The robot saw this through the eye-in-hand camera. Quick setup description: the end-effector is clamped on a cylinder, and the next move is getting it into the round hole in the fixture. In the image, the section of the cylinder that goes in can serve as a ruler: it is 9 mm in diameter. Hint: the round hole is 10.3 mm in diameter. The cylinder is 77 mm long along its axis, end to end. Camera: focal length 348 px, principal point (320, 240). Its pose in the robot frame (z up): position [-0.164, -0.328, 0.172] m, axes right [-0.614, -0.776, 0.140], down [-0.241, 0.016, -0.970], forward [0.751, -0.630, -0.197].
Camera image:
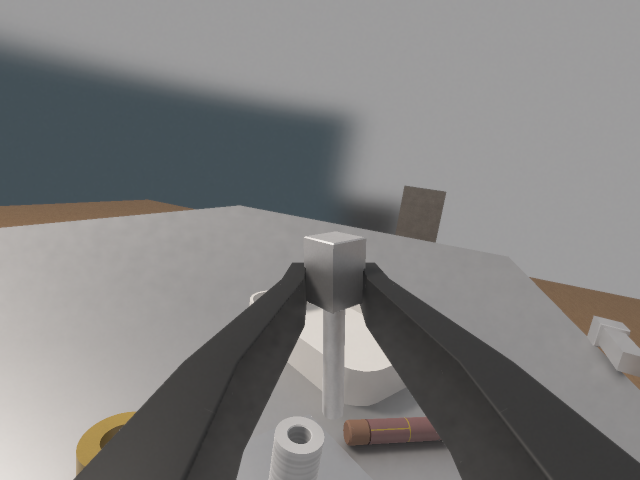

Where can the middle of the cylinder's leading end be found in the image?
(333, 412)

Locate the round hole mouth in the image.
(299, 433)

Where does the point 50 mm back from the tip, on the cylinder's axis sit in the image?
(334, 302)

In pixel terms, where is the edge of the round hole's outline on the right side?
(311, 436)

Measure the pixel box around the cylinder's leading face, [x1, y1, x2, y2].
[322, 405, 343, 419]

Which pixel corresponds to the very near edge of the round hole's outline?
(297, 442)

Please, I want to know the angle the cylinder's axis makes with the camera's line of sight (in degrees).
52°

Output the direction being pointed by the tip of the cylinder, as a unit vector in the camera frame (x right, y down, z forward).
[0.00, 0.98, 0.21]

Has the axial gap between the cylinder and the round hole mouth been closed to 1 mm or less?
No

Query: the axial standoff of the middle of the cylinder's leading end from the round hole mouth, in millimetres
12.3 mm

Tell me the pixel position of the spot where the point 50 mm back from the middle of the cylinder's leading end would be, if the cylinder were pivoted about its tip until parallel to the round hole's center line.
(351, 303)

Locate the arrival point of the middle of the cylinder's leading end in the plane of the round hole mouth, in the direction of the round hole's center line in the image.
(329, 436)

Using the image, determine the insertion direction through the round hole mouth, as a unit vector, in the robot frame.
[0.00, 0.00, -1.00]

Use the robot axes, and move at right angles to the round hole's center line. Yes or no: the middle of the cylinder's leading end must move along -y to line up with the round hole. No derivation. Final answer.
No

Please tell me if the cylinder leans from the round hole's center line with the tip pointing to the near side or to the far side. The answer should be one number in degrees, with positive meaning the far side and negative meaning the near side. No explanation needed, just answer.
+1

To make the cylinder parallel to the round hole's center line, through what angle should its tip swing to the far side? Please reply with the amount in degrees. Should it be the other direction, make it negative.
-1

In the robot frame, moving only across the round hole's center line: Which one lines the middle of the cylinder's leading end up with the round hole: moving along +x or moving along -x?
+x

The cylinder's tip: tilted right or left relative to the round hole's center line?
Right

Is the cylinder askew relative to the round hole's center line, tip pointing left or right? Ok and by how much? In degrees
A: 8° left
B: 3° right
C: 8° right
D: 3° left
C

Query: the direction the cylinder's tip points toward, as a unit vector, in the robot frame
[-0.08, -0.12, -0.99]

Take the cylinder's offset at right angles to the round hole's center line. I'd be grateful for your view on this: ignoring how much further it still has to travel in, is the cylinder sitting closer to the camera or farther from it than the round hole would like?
farther
